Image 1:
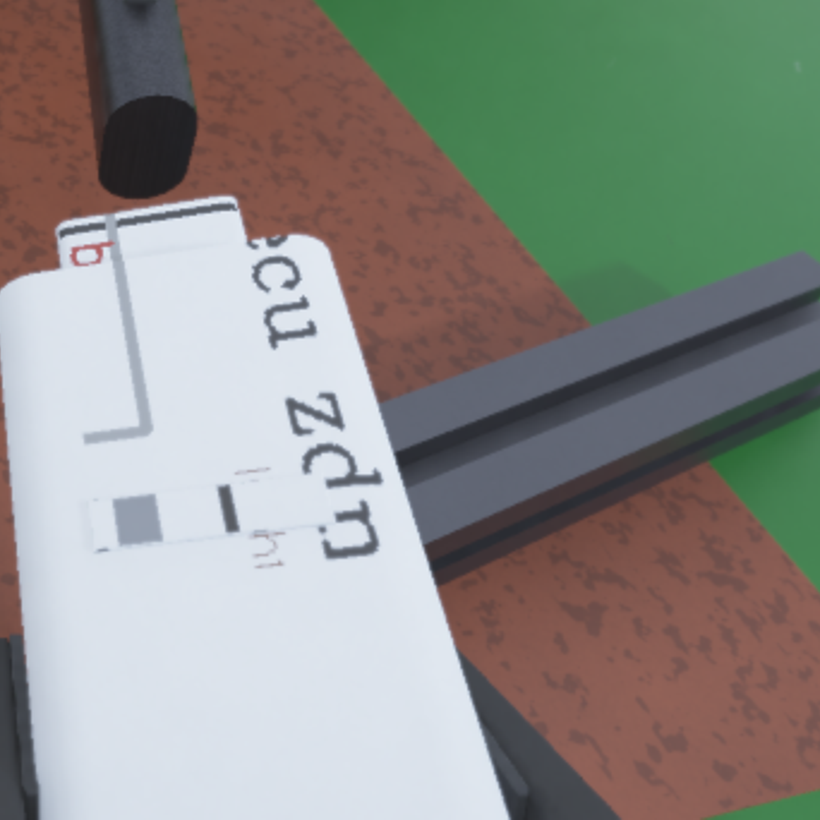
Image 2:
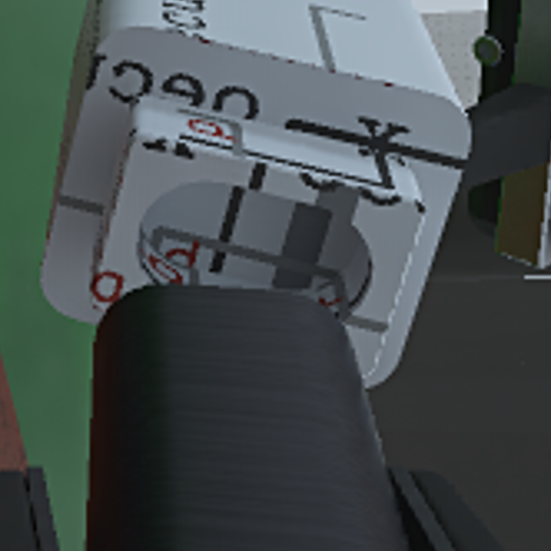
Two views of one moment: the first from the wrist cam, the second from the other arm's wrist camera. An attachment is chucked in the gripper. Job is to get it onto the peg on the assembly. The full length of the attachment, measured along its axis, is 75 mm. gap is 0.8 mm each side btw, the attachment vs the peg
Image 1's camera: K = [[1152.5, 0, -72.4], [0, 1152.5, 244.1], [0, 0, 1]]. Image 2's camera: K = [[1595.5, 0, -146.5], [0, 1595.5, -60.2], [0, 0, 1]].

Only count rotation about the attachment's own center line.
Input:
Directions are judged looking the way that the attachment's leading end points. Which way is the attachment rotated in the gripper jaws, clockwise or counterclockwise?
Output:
Counterclockwise
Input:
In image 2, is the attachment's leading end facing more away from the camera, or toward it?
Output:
Toward
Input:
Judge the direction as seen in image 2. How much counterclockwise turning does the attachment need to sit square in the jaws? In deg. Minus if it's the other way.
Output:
+11
